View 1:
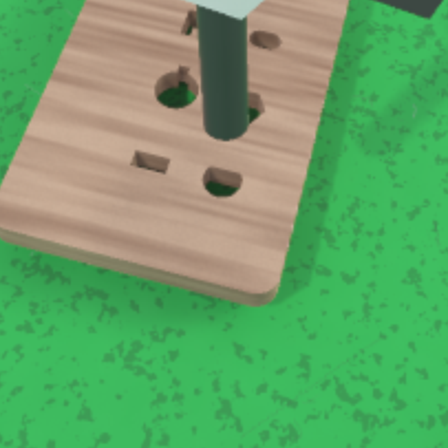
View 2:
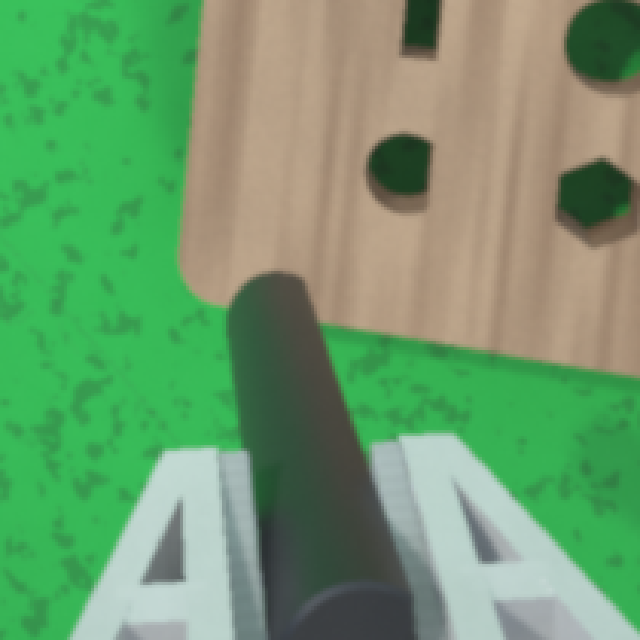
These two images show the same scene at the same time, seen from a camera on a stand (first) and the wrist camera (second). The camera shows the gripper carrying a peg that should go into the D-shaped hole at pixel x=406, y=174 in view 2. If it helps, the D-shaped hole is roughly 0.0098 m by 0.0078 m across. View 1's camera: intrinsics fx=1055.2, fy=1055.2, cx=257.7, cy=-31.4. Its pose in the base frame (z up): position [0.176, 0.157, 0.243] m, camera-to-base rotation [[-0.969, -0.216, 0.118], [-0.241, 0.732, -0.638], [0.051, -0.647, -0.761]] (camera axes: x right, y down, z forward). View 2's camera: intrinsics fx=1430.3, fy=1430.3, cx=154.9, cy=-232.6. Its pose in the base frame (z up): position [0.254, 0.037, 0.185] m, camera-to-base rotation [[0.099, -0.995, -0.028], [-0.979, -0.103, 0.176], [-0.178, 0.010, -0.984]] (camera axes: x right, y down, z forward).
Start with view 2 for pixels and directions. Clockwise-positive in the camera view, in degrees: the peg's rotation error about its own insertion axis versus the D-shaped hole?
-10°

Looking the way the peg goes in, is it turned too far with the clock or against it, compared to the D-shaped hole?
Against it

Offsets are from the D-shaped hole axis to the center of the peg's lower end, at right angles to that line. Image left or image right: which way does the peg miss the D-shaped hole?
Image left

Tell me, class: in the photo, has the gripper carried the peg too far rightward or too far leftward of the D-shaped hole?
It has carried it too far leftward.

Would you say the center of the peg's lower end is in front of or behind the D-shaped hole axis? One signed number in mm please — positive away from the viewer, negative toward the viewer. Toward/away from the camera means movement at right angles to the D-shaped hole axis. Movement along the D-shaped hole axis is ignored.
+3.0

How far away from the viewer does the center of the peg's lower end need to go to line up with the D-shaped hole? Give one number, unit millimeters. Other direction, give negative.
-3.0

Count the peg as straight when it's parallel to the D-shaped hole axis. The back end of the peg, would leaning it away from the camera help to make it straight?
Yes

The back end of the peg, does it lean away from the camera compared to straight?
No

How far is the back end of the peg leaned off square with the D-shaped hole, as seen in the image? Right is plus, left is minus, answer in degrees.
9°

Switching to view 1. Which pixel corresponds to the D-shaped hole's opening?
(222, 179)

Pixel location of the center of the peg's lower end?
(226, 124)

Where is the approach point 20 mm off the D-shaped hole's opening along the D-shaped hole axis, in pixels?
(224, 136)

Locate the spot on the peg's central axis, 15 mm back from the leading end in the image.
(224, 72)

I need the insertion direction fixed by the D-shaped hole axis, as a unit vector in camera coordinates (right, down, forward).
[-0.05, 0.65, 0.76]

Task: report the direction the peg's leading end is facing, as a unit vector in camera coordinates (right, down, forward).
[0.01, 0.78, 0.63]

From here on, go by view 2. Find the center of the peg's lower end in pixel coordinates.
(276, 324)

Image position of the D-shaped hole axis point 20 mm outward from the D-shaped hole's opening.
(405, 229)

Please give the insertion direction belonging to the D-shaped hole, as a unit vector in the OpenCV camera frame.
[0.18, -0.01, 0.98]

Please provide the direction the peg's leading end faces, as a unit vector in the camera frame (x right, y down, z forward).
[0.01, 0.08, 1.00]

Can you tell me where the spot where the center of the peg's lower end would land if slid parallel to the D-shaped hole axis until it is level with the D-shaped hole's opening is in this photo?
(311, 182)

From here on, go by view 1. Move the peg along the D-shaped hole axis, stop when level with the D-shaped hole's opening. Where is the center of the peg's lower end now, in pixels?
(221, 222)
